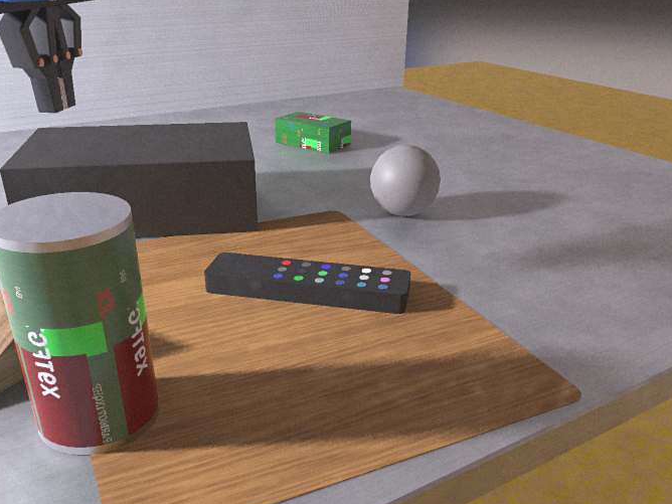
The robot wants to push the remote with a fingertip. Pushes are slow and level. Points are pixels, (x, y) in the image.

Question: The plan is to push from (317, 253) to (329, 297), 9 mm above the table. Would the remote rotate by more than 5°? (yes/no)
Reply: yes

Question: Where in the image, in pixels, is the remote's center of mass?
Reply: (307, 281)
